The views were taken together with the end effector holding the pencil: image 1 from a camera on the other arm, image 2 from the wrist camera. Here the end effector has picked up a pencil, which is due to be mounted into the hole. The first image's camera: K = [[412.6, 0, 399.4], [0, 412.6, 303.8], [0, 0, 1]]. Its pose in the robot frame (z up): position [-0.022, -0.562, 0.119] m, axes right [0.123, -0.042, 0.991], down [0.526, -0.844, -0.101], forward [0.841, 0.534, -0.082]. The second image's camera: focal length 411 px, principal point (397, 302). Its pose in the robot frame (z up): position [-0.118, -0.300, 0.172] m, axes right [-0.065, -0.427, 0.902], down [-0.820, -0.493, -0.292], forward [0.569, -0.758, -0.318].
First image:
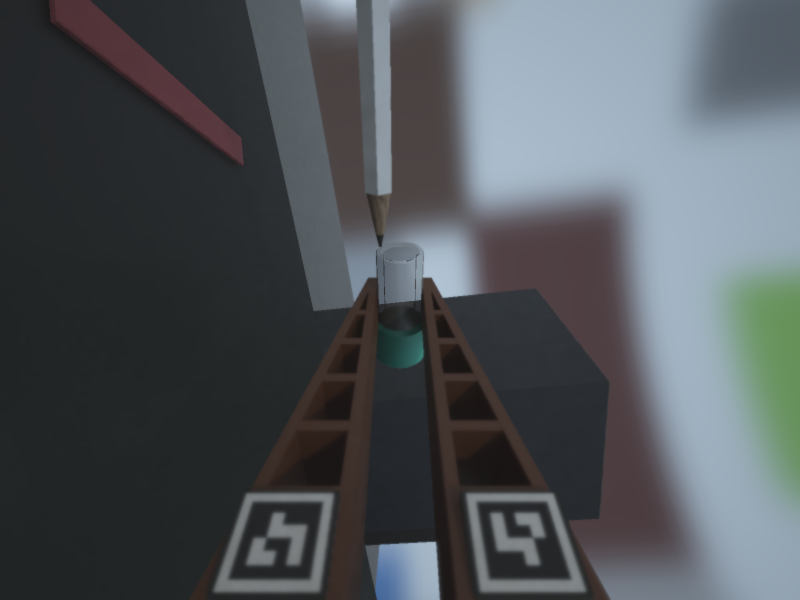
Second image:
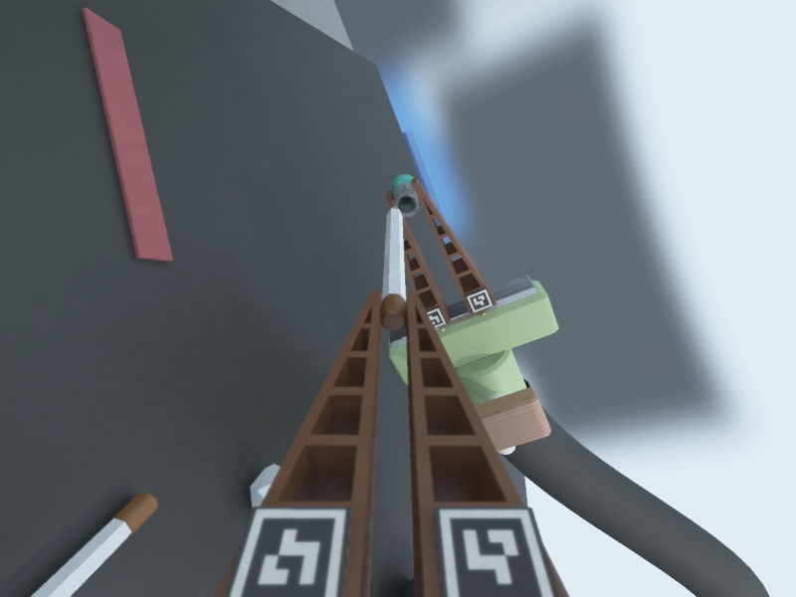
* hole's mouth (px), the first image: (399, 251)
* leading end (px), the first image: (380, 246)
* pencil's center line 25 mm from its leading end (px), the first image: (378, 172)
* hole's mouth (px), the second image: (406, 205)
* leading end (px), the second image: (394, 205)
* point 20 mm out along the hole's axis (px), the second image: (406, 215)
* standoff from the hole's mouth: 0.1 mm
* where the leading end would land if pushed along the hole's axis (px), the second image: (394, 205)
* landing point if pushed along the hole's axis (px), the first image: (380, 247)
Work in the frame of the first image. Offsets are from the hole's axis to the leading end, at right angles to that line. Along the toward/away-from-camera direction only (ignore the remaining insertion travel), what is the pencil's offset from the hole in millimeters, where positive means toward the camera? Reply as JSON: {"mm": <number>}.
{"mm": -3.5}
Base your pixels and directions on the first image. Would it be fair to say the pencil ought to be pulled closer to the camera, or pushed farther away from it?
pulled
